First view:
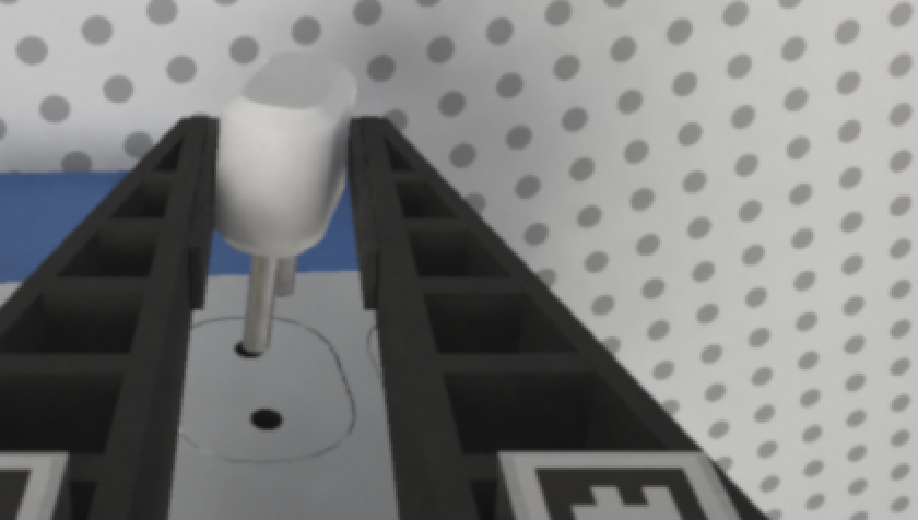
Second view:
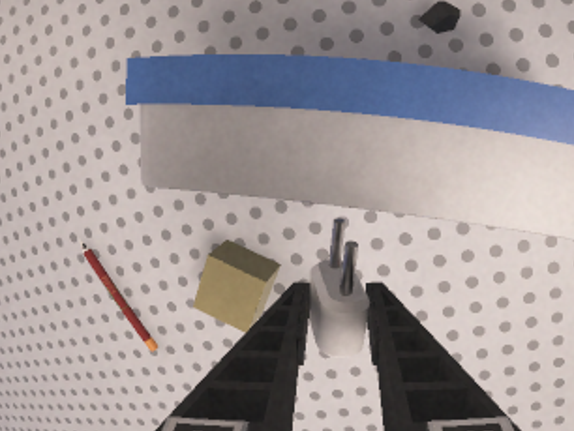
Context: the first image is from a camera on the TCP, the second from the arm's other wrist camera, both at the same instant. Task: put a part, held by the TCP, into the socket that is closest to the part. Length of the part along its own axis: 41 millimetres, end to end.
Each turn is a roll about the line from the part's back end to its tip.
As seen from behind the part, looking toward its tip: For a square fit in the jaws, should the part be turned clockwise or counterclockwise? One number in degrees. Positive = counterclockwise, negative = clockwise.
12
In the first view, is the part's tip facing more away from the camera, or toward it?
Away
